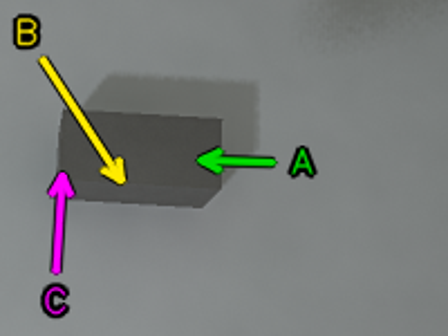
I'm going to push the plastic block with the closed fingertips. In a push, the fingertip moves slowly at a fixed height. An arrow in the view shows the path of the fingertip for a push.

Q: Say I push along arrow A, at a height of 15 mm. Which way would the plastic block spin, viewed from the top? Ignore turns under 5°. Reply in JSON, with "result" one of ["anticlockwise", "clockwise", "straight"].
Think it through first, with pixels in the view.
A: The push goes from (272, 162) to (201, 160).
In the view, it goes mostly left.
The center of mass is at (135, 160).
The push's line passes through the center of mass.
Pushing left, through the center of mass, slides it with almost no turn.
Answer: {"result": "straight"}
